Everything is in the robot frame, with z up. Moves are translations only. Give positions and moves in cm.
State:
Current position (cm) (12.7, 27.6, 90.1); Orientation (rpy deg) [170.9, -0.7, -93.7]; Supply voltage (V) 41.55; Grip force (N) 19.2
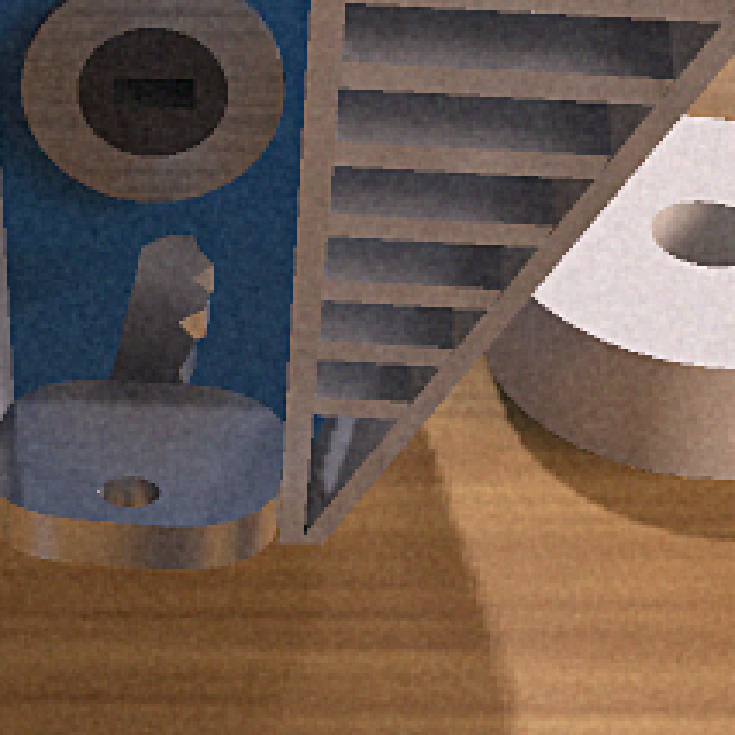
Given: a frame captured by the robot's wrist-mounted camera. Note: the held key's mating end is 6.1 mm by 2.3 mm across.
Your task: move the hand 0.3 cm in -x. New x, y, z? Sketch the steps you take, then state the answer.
Now at (12.7, 27.6, 90.1)
Move by (-0.3, 0.0, 0.0)
x: 12.7 - 0.3 = 12.4
y: 27.6 + 0.0 = 27.6
z: 90.1 + 0.0 = 90.1
Final answer: (12.4, 27.6, 90.1)
